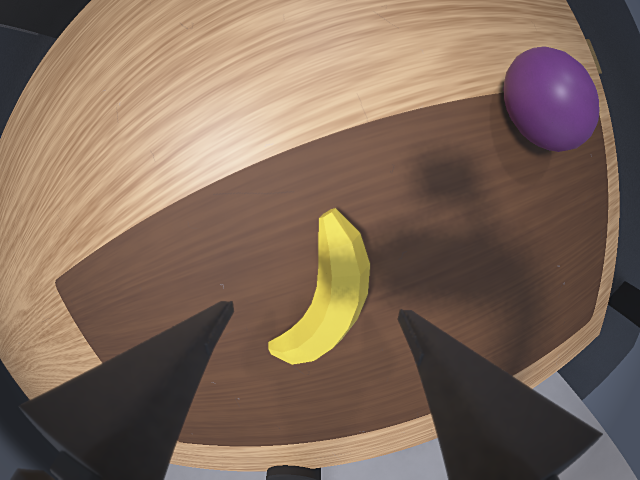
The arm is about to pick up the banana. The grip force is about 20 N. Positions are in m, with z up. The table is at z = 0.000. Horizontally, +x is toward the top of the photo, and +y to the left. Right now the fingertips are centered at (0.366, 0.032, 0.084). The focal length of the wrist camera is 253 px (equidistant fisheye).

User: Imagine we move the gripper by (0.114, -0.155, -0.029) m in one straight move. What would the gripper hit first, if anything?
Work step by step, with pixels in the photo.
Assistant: Path of the gripper's tip: (316, 312) to (568, 95)
Height above the table: 0.084 m to 0.056 m
After 0.150 m, a finger hits the ball at (576, 132).
Answer: The ball

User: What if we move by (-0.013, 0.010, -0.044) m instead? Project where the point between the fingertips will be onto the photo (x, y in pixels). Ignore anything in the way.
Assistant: (299, 288)

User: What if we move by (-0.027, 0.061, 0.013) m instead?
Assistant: (174, 369)
